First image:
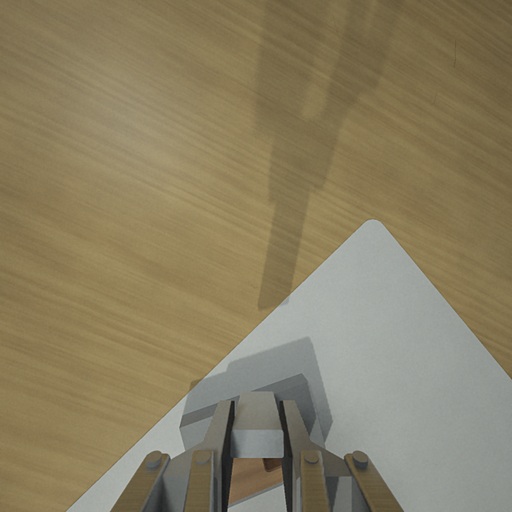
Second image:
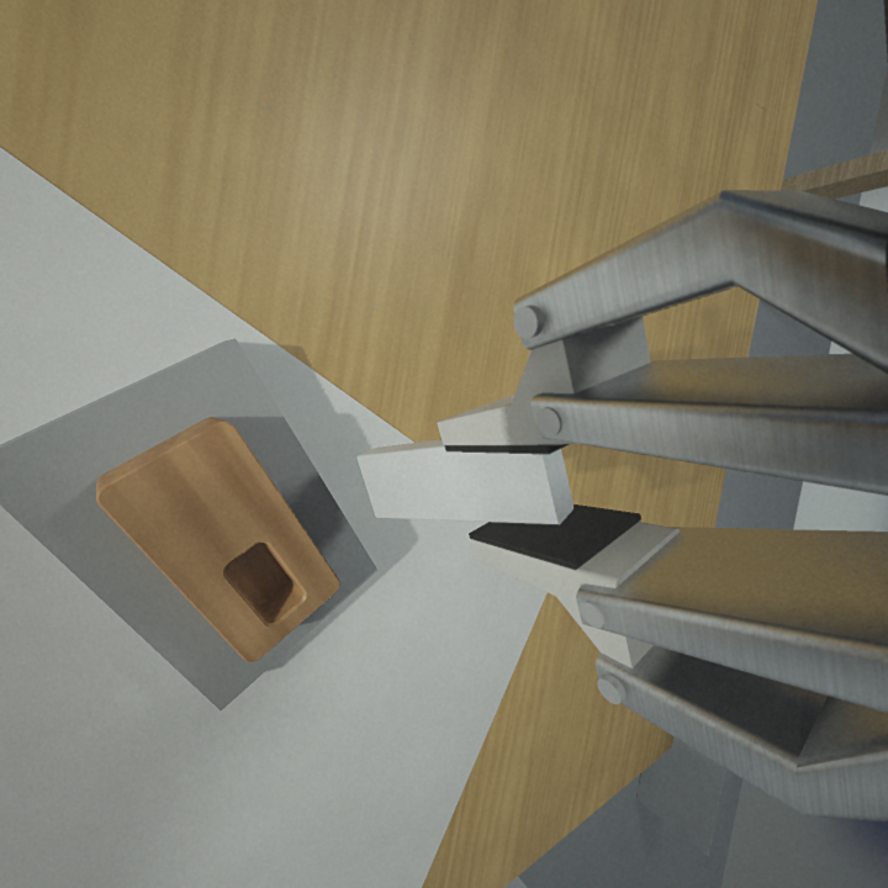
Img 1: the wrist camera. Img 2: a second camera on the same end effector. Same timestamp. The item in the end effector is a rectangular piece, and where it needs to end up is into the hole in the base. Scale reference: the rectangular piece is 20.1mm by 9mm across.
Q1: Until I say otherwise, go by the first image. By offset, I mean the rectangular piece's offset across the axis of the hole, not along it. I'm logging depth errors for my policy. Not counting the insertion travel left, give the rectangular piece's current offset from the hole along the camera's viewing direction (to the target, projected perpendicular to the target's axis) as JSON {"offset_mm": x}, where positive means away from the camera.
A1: {"offset_mm": -41}
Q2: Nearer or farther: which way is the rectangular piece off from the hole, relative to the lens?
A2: Nearer
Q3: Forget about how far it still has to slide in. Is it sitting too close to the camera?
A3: Yes
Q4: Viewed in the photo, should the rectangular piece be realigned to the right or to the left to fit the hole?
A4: Right
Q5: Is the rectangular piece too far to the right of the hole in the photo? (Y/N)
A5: N
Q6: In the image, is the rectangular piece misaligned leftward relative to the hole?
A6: Yes
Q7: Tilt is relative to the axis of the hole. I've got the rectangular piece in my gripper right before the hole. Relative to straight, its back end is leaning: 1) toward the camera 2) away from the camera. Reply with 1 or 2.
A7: 1
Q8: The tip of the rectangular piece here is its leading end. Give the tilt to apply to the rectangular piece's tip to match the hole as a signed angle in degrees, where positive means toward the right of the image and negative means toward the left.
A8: -4°
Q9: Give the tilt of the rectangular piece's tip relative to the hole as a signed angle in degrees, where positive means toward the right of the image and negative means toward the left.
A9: +4°
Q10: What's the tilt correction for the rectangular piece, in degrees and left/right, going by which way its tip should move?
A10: 4° left
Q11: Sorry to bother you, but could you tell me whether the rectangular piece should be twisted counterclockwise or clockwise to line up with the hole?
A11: Counterclockwise
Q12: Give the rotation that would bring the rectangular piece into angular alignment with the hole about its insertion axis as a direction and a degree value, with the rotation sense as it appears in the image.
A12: anticlockwise 16 deg
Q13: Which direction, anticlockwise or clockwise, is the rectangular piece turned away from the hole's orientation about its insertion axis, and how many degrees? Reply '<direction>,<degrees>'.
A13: clockwise,16
